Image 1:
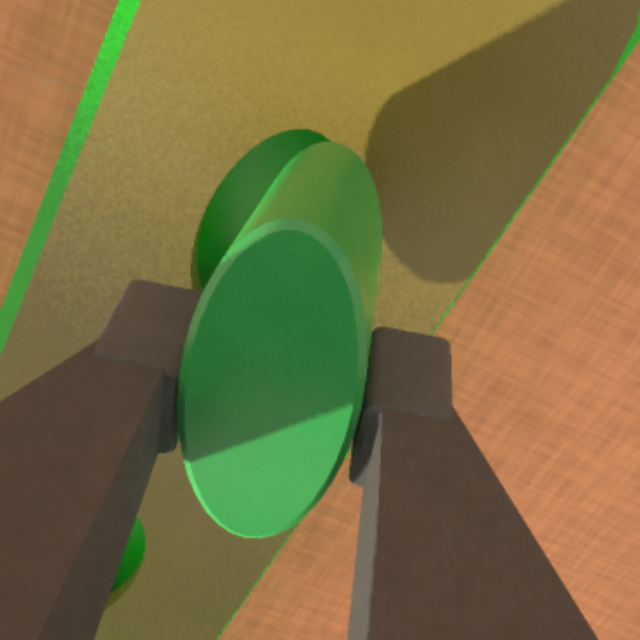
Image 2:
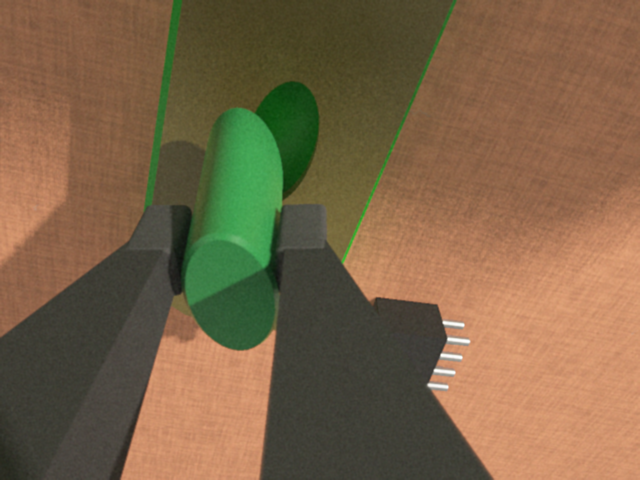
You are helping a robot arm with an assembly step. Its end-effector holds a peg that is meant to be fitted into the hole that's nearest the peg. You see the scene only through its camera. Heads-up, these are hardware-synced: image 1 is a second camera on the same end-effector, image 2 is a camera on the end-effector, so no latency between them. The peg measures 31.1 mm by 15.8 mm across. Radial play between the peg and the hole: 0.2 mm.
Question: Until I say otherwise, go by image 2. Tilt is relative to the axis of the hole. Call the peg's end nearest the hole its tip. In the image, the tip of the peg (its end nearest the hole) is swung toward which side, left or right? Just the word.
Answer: left
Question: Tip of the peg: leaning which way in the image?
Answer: Left
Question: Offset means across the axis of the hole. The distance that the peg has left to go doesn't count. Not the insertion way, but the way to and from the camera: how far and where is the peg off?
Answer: 3.0 mm too far from the camera
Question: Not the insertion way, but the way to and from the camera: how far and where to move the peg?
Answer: 3.0 mm closer to the camera
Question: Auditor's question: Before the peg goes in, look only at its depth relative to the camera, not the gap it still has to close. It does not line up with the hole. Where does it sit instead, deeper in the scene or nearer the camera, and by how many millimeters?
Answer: Deeper in the scene, 3.0 mm
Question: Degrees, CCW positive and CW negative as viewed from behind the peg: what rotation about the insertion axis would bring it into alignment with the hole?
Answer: -18°
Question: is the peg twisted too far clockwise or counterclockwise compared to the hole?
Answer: counterclockwise
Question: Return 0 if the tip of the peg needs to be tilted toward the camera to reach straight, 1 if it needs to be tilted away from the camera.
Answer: 1
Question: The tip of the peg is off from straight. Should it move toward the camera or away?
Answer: away
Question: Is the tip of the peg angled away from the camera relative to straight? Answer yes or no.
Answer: no
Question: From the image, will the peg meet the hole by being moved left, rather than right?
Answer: No
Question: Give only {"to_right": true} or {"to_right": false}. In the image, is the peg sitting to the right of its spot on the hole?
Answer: {"to_right": false}
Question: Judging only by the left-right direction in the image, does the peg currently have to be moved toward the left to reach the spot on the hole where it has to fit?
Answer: No
